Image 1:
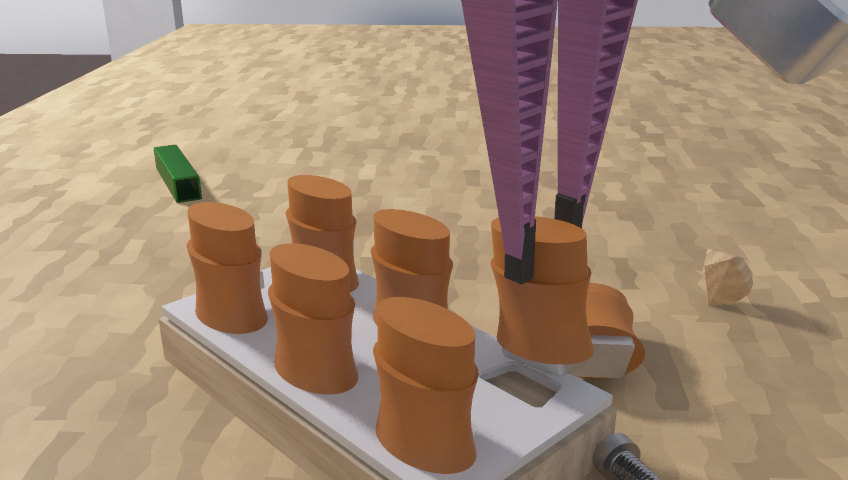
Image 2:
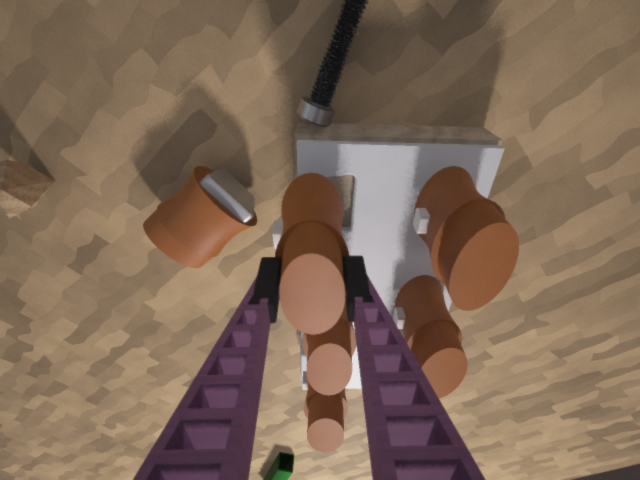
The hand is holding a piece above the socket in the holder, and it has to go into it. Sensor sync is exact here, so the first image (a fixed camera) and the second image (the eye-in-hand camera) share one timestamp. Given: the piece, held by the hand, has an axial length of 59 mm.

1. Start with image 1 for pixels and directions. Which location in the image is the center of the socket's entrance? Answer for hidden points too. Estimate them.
(522, 381)

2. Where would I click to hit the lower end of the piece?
(544, 357)

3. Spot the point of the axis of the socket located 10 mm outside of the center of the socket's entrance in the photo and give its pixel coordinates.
(523, 361)

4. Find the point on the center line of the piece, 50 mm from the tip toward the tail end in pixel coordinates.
(538, 249)

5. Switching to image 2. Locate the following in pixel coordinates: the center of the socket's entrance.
(334, 204)

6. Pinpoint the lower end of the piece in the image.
(312, 207)

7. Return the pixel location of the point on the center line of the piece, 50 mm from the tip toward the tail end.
(312, 280)

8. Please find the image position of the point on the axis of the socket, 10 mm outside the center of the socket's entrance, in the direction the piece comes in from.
(334, 213)

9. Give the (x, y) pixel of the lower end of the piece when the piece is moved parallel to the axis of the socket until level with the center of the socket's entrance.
(313, 199)

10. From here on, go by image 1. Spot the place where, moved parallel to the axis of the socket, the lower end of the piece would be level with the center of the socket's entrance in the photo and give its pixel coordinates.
(543, 373)

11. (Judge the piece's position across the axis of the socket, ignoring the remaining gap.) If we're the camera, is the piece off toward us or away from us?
away from us

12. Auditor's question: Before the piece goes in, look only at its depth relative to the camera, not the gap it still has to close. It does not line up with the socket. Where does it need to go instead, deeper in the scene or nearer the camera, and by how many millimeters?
Nearer the camera, 7.4 mm

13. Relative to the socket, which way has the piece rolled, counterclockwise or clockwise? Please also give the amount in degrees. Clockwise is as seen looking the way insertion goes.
counterclockwise, 2°

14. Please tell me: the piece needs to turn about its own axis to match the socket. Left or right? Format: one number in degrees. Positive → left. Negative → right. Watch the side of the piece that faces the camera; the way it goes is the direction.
2

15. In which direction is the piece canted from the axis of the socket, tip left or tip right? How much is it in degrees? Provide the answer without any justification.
right, 6°
